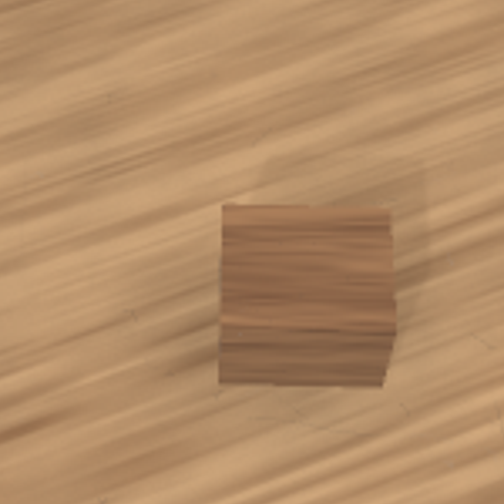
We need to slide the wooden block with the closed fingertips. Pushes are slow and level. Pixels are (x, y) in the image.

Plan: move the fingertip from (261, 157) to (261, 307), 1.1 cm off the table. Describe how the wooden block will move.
It slides, and turns counterclockwise by about 35° (seen from above).
